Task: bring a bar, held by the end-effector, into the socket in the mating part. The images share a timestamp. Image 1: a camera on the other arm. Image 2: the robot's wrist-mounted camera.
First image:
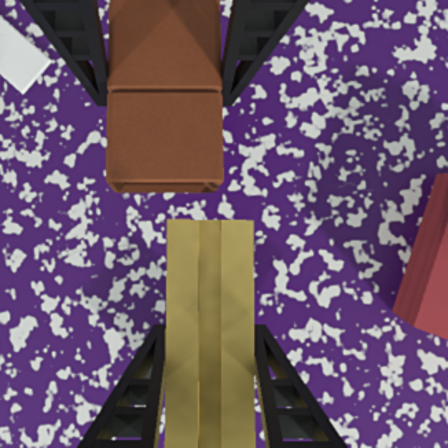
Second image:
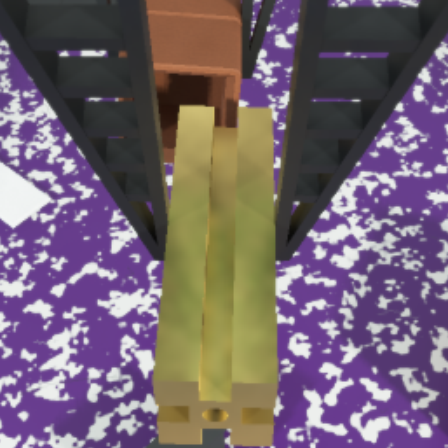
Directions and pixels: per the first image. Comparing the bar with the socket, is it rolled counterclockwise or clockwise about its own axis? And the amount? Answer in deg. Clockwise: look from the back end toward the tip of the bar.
counterclockwise, 4°
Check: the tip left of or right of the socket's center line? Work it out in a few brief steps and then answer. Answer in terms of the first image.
Tip at (210, 220), socket at (164, 187)
Gap along the axis ≈ 8.1 mm
Pushed straight in, it lands at (209, 187)
Its miss has a component of 44.9 px right
Scale that way ≈ 3.99 px/mm
Offset = 44.9 / 3.99 = 11.3 mm
Answer: right
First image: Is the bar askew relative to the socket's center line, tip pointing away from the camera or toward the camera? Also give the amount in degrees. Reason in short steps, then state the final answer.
If it were straight, the bar would be seen about 87° from end-on
It's seen about 89° from end-on
Its back end leans 89 - 87 = 2° away from the camera, so its tip points toward the camera
Answer: toward, 2°
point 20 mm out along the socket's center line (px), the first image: (164, 269)
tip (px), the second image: (225, 142)
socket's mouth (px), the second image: (177, 117)
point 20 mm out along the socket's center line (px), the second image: (172, 173)
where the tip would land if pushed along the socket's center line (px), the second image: (226, 121)
